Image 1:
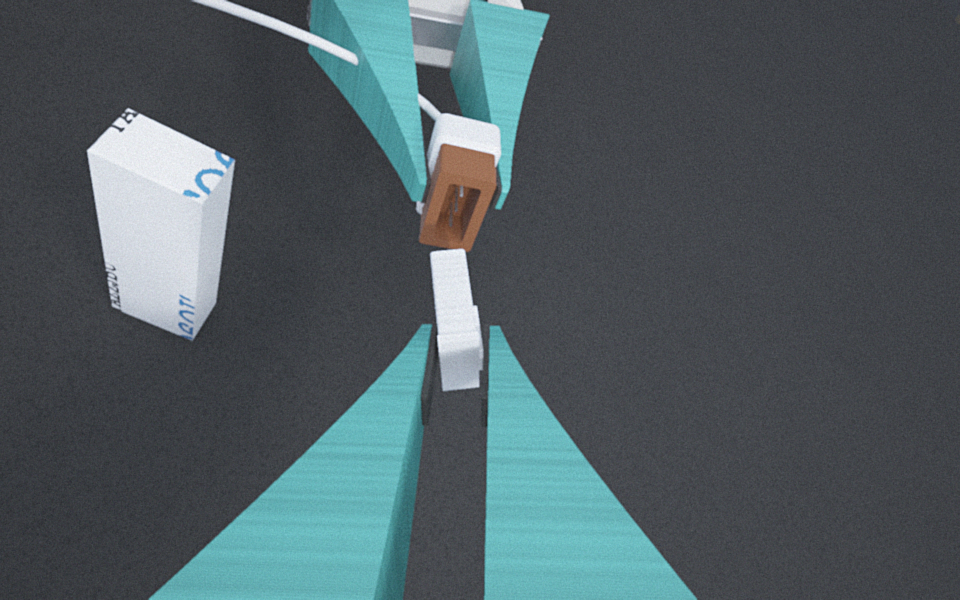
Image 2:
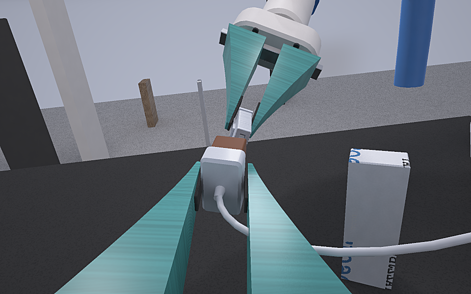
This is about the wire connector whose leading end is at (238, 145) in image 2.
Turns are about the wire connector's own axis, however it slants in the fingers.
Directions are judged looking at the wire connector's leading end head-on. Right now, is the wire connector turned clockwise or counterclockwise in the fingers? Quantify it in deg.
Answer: 0°
